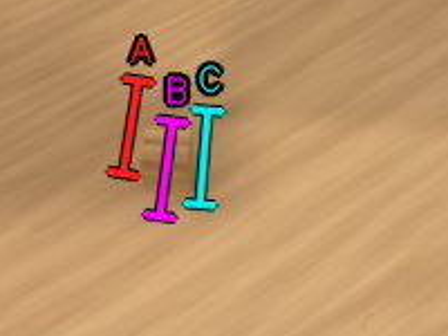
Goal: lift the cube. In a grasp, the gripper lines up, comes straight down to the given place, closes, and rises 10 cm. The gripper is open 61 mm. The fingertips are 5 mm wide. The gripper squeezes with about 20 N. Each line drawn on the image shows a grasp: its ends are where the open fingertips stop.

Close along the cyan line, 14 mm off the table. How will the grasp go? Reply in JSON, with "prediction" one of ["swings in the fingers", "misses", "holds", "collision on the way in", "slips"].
{"prediction": "misses"}
